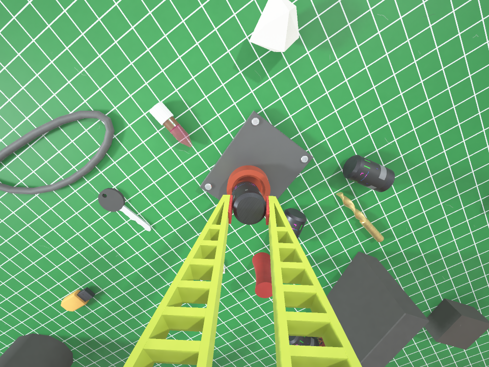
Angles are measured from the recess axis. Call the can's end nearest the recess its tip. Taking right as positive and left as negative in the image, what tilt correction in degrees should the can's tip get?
4°
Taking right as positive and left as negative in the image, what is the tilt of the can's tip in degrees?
-4°
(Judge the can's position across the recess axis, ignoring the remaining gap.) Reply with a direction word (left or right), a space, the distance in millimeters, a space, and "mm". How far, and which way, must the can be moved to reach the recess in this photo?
right 3 mm
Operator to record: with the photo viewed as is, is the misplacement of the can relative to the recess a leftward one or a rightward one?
Leftward
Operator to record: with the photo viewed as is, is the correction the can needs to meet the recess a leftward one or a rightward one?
Rightward
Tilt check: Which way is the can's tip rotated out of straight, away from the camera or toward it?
The tip is rotated 8° away from the camera.
